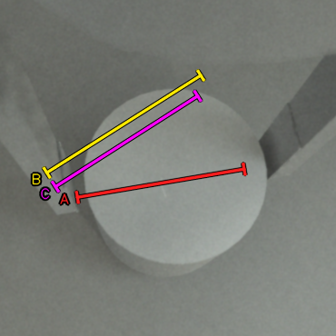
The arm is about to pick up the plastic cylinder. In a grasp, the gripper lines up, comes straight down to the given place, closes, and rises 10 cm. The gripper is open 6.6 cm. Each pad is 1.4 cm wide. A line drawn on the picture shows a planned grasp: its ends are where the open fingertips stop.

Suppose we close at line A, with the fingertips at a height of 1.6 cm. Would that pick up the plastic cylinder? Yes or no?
Yes
